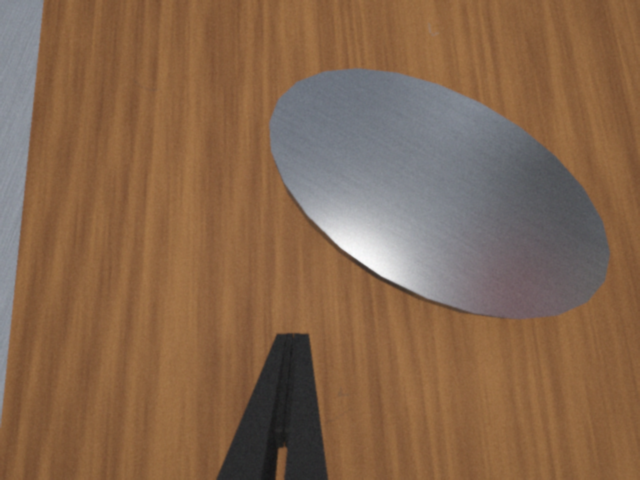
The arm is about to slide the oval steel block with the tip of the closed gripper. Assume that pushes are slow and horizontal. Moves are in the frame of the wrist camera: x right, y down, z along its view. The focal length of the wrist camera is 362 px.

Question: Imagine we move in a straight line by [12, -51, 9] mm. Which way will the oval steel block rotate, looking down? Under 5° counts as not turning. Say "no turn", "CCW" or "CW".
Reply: CW

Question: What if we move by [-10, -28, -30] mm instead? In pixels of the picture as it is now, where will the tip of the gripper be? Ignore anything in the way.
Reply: [243, 259]

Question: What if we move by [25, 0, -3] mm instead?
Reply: [372, 342]

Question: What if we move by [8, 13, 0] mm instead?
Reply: [317, 379]
